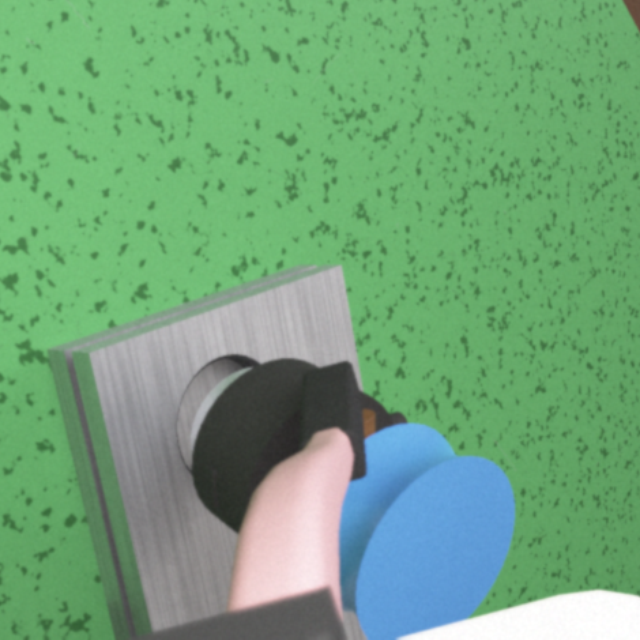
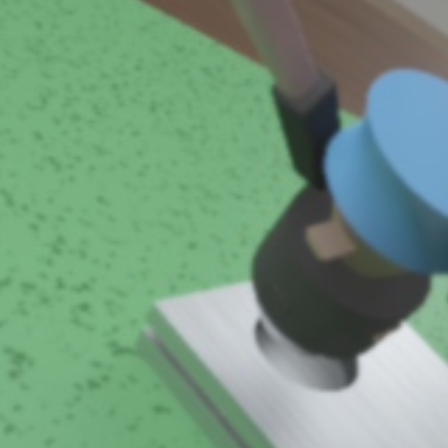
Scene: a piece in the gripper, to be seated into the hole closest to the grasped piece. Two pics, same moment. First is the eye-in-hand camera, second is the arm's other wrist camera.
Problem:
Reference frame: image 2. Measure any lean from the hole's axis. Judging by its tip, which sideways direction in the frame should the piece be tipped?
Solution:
Right
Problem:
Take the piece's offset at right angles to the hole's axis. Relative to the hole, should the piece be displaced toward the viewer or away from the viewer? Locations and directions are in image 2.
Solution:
Away from the viewer
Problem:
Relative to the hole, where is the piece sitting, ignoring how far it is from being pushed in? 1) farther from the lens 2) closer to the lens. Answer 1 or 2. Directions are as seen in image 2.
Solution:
2
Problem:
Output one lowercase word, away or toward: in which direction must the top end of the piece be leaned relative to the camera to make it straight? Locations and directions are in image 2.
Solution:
away
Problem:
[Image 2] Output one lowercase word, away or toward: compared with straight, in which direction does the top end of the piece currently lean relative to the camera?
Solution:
toward
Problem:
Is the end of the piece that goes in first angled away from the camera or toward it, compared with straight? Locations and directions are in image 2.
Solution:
away
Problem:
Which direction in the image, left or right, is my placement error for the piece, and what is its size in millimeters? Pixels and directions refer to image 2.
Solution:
Left, 5.2 mm
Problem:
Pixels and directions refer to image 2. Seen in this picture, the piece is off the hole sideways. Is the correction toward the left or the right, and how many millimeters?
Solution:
Toward the right, 5.2 mm
